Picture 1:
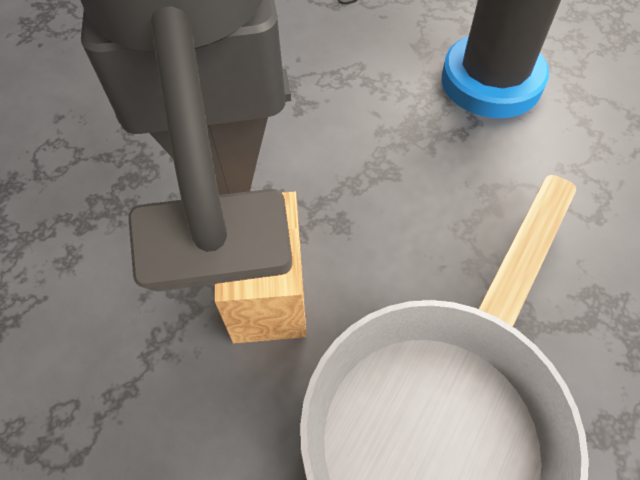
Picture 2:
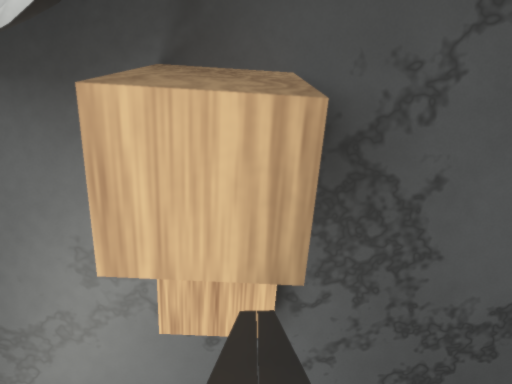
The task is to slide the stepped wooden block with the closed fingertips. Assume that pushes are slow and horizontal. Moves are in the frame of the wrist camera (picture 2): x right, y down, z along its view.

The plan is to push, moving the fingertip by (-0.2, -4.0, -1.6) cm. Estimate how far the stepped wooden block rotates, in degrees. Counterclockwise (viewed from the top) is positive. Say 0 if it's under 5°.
9

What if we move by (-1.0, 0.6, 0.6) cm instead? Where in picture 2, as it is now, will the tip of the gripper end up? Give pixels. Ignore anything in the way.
(227, 336)

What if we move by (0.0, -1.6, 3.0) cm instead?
(256, 257)

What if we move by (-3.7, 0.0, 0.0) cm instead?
(138, 324)

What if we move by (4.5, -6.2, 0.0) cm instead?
(400, 125)

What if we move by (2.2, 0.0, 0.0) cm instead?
(326, 324)
